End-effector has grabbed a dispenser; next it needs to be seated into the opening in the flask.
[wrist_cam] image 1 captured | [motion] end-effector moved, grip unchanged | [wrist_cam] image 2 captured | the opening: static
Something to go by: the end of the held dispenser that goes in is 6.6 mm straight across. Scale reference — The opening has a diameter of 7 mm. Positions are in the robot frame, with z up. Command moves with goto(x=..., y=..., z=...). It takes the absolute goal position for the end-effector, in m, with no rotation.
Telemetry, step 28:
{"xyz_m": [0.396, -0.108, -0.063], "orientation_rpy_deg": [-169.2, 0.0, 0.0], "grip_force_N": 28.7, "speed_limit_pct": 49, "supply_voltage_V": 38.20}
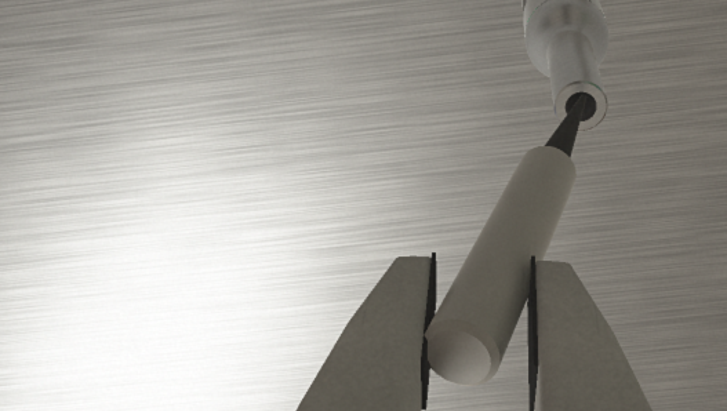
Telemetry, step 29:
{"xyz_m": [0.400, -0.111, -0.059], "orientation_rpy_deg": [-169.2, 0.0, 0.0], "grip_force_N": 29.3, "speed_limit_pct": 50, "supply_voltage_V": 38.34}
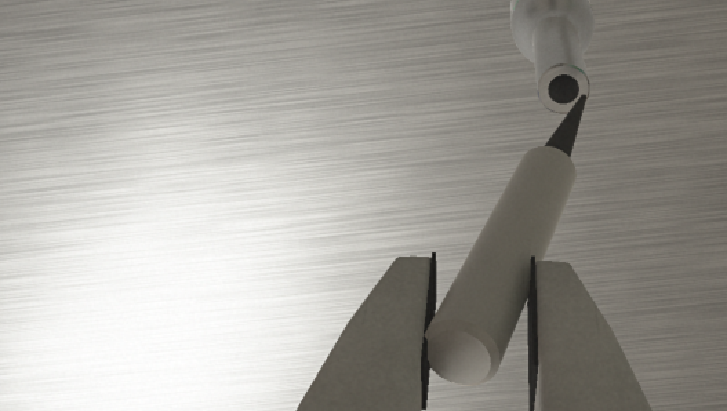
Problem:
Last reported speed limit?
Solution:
50%
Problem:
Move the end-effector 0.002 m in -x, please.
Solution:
goto(x=0.398, y=-0.111, z=-0.059)
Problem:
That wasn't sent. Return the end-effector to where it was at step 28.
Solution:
goto(x=0.396, y=-0.108, z=-0.063)
